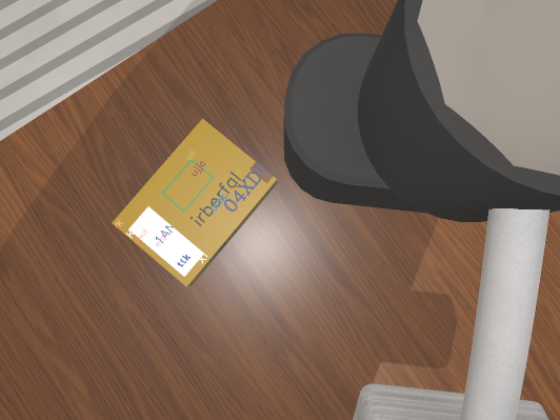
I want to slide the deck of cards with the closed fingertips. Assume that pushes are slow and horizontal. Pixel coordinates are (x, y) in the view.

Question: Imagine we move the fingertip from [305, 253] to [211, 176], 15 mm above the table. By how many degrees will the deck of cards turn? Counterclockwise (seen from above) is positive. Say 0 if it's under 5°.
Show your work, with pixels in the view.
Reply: In the view, it goes mostly left.
The center of mass is at [197, 202].
The push's line passes above the center of mass.
Pushing left, above the center of mass, turns it counterclockwise.
Answer: 34
